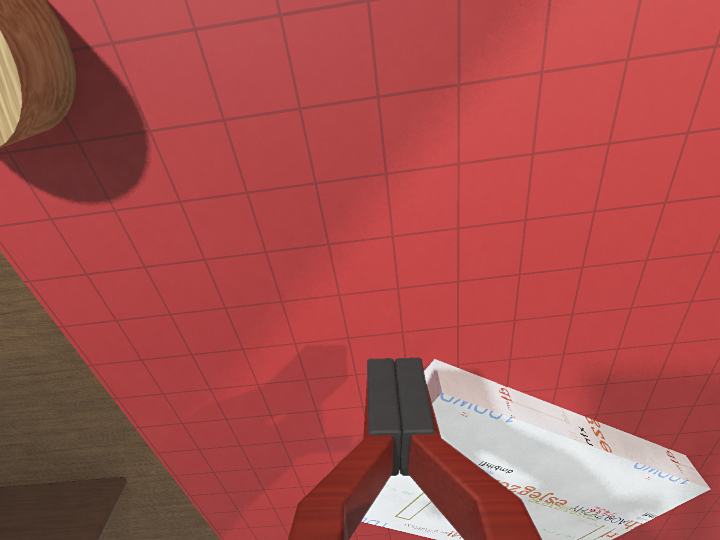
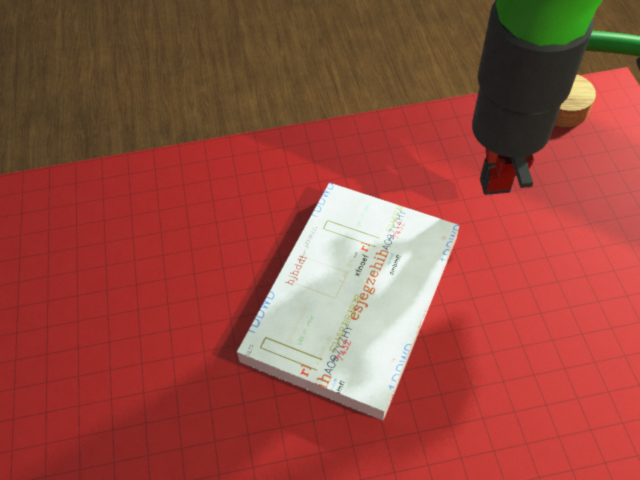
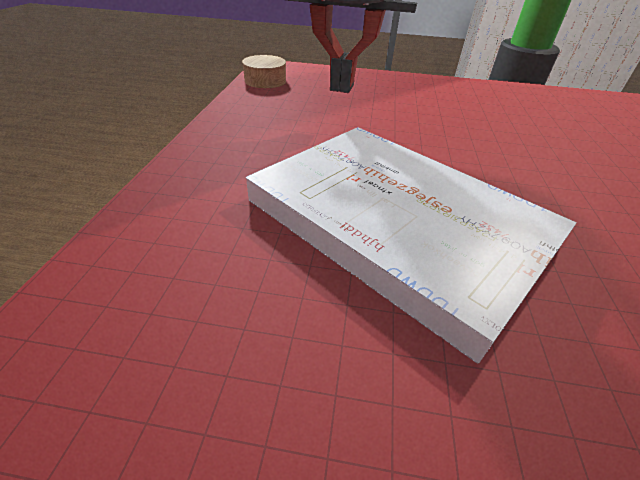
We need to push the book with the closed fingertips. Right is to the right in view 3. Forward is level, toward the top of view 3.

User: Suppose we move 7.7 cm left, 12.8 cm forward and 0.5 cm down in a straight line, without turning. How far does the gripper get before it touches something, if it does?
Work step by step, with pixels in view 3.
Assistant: Path of the gripper's tip: [341, 88] to [273, 52]
Height above the table: 4.1 cm to 3.6 cm
Nothing is in the way.
Answer: All the way
